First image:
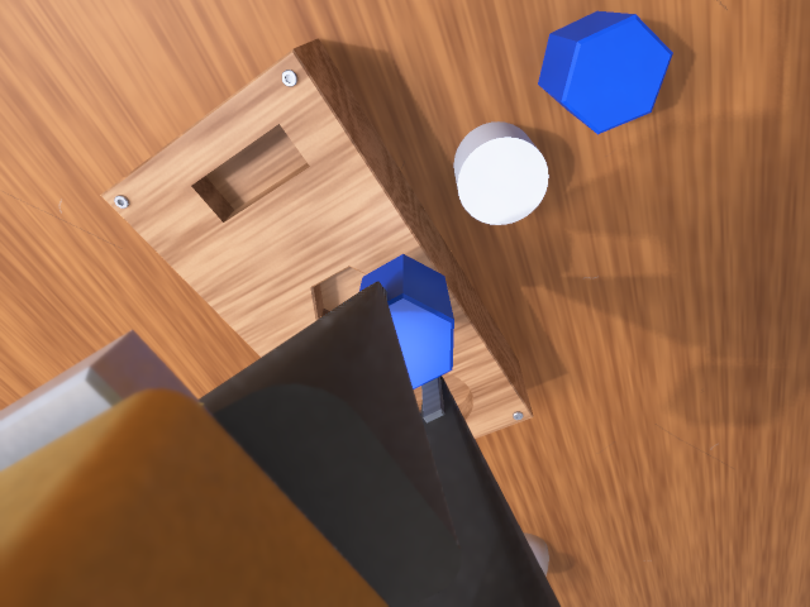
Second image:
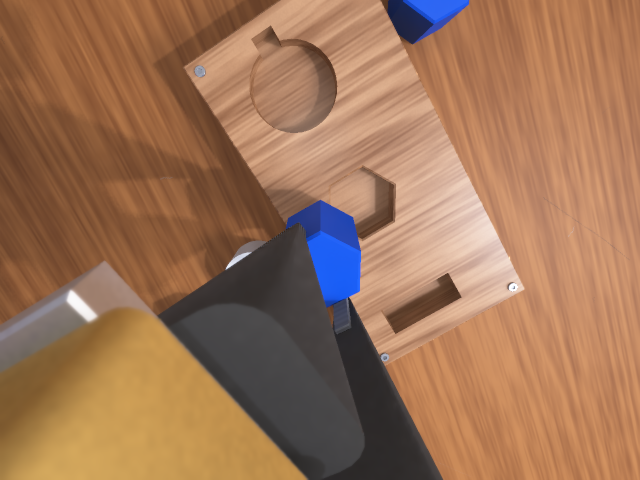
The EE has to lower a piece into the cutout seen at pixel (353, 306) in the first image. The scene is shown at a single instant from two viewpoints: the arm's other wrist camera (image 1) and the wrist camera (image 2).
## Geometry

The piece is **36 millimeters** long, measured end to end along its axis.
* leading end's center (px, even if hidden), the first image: (403, 297)
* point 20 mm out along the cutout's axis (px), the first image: (346, 338)
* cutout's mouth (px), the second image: (362, 204)
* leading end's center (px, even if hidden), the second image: (320, 234)
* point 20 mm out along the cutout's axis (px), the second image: (368, 211)
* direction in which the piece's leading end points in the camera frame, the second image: [0.00, -0.41, 0.91]
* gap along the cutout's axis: 10.7 mm
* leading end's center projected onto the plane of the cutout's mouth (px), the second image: (320, 228)
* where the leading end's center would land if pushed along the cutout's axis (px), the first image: (404, 281)

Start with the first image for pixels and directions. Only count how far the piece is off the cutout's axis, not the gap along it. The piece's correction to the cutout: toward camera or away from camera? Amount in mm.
Away from camera, 14.4 mm.

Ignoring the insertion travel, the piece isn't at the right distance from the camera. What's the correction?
Move it farther from the camera.

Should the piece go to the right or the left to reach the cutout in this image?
The left

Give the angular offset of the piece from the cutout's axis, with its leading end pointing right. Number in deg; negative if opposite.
0

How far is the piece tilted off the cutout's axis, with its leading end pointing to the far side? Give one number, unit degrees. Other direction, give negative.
9

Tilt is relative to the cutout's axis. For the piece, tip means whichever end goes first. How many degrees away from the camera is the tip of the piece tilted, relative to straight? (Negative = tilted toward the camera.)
9°
